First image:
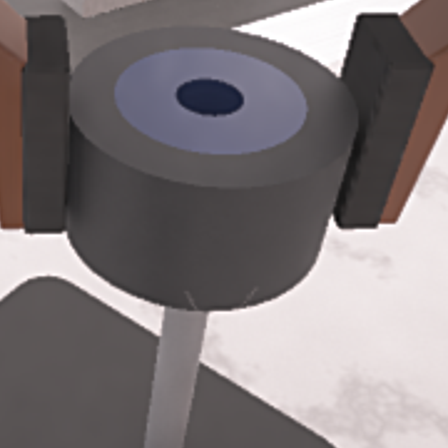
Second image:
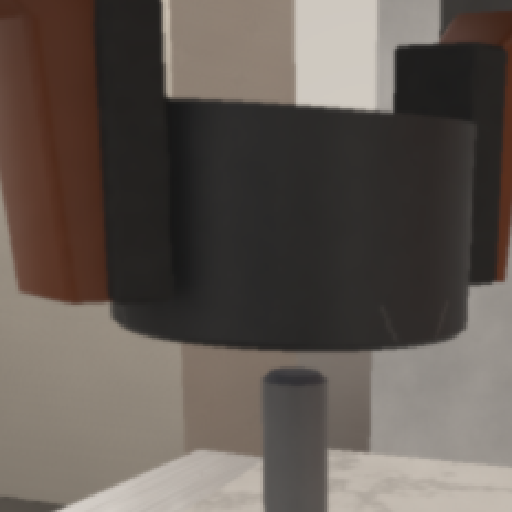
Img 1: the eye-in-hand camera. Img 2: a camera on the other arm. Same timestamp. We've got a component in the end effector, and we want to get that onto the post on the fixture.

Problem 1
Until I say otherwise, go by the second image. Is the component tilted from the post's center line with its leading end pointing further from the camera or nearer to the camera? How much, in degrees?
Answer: 0°
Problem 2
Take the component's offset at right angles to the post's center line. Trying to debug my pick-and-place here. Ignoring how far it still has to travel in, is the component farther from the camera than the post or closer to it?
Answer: Closer
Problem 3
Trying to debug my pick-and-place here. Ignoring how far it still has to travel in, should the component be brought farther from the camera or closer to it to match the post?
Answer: Farther
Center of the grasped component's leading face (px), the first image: (189, 221)
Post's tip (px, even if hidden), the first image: (199, 234)
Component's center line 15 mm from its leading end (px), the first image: (203, 137)
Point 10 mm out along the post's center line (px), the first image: (207, 184)
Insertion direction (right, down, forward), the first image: [0.00, 0.74, 0.67]
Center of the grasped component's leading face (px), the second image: (294, 324)
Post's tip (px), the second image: (294, 371)
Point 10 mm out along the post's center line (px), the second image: (294, 282)
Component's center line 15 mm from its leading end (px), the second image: (294, 179)
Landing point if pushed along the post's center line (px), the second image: (294, 379)
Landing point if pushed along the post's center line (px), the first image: (185, 251)
